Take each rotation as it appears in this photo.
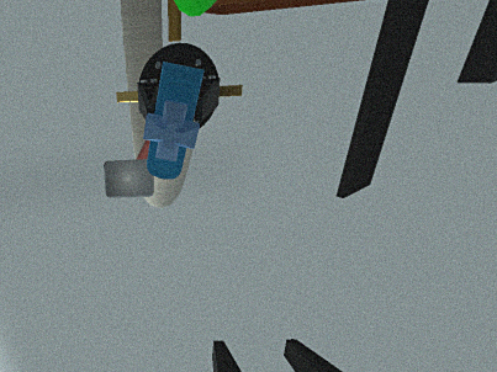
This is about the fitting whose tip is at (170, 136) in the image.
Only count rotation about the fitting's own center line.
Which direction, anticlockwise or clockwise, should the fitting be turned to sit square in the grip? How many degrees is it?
Anticlockwise, 13°
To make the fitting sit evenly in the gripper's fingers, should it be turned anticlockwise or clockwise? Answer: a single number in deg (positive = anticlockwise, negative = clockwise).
13
